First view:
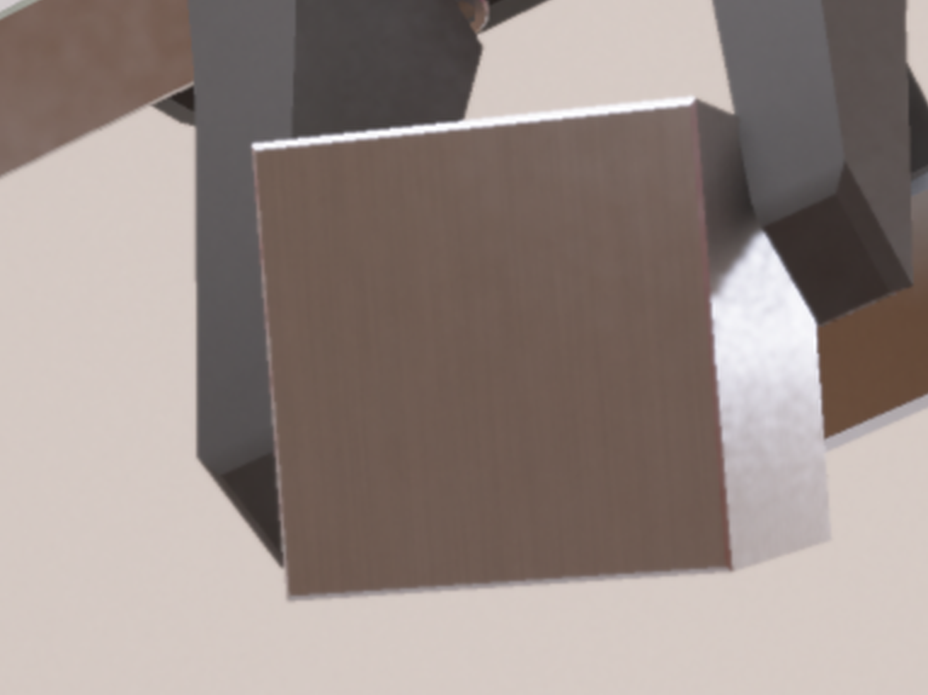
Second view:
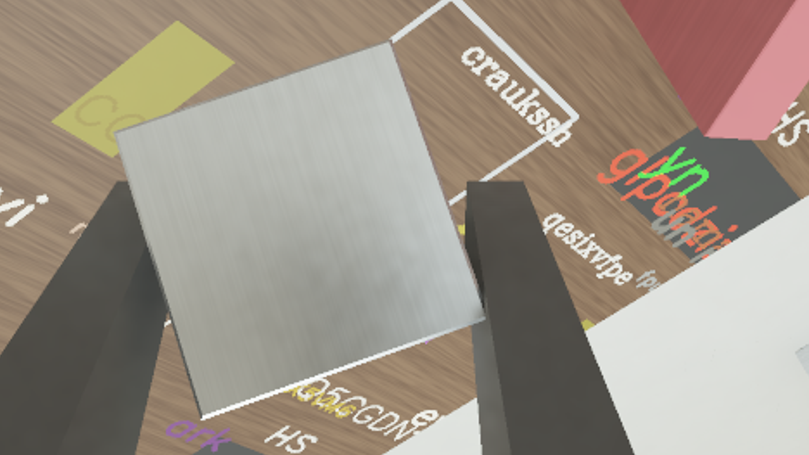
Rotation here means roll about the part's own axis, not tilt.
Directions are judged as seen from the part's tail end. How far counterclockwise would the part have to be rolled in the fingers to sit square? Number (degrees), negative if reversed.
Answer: -19
